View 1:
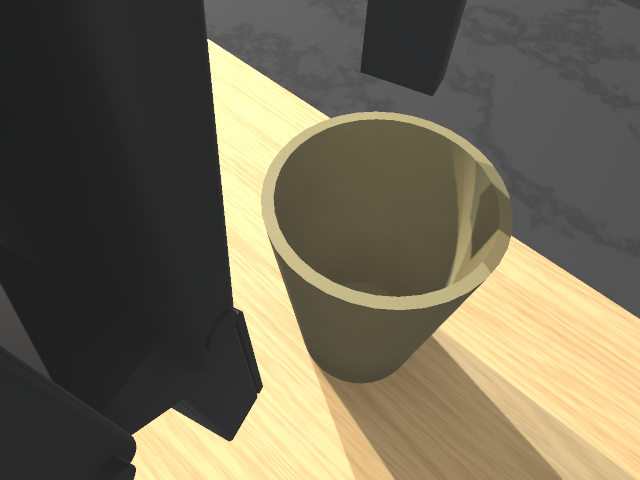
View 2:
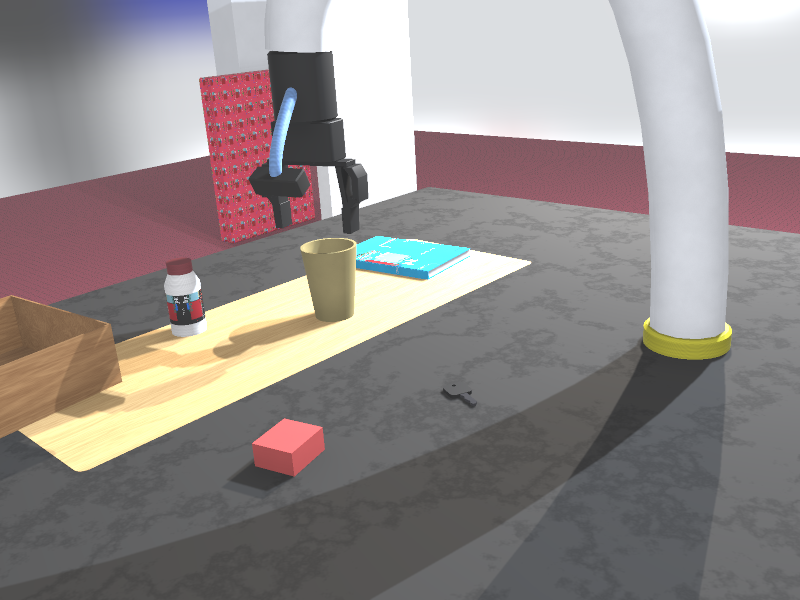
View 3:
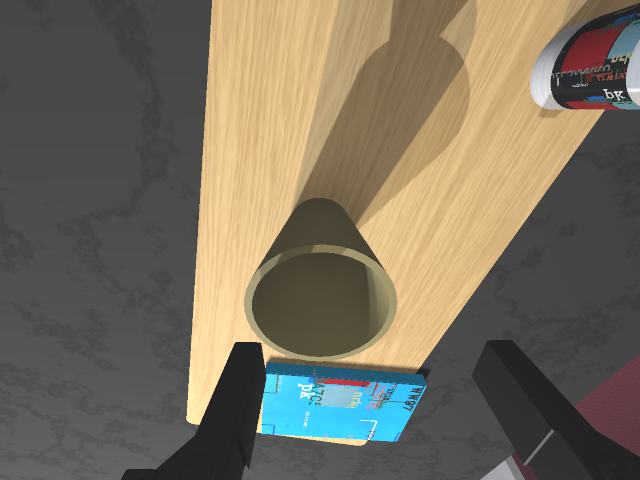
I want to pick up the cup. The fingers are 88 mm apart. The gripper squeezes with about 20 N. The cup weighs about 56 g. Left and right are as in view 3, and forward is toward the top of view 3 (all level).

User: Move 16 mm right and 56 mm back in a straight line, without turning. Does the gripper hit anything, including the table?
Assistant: No
